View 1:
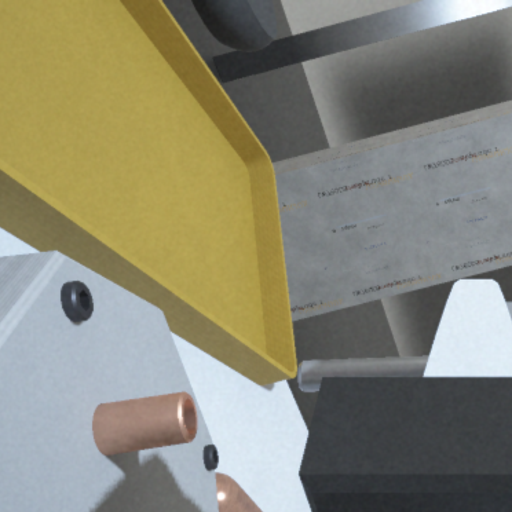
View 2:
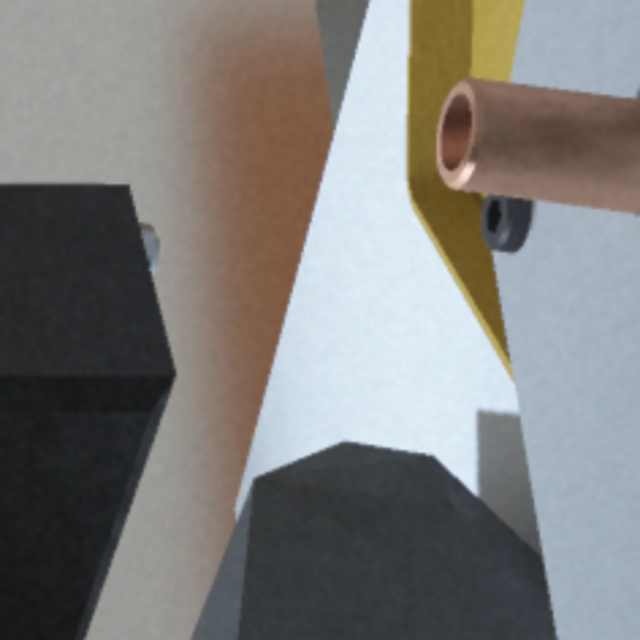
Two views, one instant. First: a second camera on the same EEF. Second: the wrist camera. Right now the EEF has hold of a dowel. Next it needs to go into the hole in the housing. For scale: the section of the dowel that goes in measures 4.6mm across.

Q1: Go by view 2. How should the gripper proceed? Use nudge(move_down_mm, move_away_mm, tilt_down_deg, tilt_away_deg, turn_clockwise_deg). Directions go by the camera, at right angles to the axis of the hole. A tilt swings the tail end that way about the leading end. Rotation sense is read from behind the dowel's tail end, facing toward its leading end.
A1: nudge(-12.5, -4.1, 0, 6, 0)
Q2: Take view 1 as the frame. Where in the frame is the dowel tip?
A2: (299, 376)
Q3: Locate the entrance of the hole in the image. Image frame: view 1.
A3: (189, 416)
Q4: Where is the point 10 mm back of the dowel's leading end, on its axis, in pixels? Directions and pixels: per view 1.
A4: (368, 373)
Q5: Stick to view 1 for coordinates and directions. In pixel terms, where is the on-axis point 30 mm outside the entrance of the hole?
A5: (374, 388)
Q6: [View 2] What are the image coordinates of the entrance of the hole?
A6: (455, 132)
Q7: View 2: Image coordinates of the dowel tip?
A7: (153, 253)
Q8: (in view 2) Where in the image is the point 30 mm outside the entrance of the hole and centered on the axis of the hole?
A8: (48, 77)
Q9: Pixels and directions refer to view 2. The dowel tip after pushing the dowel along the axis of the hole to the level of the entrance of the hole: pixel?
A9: (415, 294)
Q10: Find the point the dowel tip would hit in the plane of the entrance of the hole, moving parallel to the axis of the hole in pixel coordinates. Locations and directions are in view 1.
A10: (158, 396)
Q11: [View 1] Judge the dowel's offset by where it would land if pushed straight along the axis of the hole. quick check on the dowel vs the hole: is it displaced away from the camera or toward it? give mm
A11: toward the camera, 12.7 mm
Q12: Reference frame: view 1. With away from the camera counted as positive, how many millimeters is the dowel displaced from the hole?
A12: -12.7 mm
